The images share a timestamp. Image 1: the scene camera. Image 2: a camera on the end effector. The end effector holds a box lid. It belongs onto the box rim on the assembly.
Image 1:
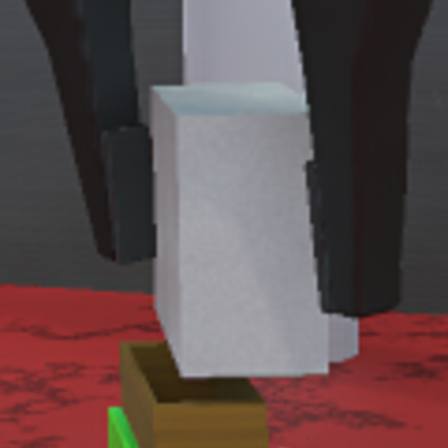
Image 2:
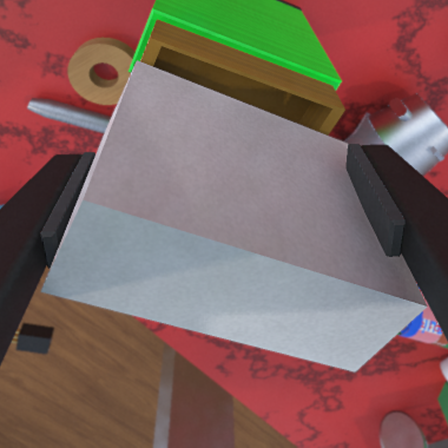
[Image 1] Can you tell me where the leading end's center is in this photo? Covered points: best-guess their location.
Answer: [235, 341]
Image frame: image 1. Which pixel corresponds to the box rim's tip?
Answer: [188, 370]
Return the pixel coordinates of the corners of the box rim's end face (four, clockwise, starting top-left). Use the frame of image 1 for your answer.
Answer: [119, 341], [218, 339], [267, 404], [153, 407]
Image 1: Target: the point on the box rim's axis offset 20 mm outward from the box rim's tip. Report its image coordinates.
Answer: [185, 229]
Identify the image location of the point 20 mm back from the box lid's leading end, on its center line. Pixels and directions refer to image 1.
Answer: [233, 199]
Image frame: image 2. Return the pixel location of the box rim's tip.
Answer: [238, 101]
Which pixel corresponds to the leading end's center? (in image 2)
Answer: [230, 135]
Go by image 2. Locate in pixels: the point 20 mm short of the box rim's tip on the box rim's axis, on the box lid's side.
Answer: [245, 167]
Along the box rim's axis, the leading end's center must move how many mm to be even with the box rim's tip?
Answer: 3.8 mm
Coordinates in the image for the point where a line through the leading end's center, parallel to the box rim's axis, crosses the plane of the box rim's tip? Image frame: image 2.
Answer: [229, 124]
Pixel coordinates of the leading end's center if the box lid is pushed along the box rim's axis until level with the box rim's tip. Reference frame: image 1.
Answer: [236, 368]
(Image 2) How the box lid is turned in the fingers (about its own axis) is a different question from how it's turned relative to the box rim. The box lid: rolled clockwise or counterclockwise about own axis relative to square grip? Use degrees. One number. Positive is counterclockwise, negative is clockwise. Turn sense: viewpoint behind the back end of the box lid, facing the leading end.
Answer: -27
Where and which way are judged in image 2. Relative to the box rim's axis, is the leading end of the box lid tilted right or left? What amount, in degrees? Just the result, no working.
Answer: 0°
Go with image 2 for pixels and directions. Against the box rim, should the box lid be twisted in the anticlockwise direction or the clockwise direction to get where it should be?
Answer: anticlockwise
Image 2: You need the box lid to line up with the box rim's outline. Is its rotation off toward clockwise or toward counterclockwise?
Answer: It's off toward clockwise.
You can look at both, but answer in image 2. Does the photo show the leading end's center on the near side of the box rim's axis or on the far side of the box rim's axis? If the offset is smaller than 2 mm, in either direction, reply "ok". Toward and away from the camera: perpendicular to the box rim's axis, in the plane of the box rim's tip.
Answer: far side
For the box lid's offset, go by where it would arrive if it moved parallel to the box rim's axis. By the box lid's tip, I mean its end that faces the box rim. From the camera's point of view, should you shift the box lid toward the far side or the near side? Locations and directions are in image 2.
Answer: The near side
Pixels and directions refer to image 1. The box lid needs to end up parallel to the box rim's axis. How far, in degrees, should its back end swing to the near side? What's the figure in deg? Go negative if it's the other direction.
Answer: 0
